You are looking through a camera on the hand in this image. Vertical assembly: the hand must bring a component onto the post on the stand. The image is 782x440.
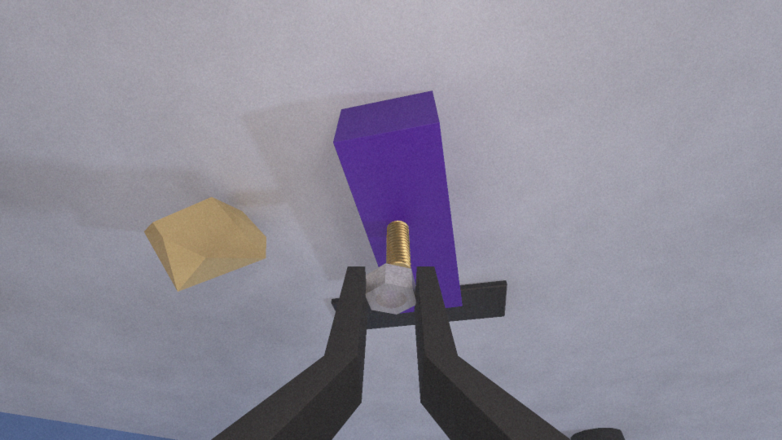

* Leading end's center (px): [391, 279]
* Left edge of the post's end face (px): [386, 270]
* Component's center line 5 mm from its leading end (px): [391, 293]
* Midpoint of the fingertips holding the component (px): [391, 291]
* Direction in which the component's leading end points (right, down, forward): [0.00, -0.68, 0.74]
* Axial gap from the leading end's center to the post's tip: 8.6 mm
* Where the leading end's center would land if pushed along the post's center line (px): [391, 256]
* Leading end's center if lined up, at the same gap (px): [399, 293]
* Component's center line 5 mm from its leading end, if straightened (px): [391, 293]
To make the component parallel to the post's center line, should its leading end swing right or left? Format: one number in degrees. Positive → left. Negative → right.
0
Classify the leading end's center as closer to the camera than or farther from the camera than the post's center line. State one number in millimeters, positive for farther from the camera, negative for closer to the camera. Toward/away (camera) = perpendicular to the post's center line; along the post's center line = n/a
-6.7
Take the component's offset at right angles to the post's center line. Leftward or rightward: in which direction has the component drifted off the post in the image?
Leftward
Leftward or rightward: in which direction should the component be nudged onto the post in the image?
Rightward
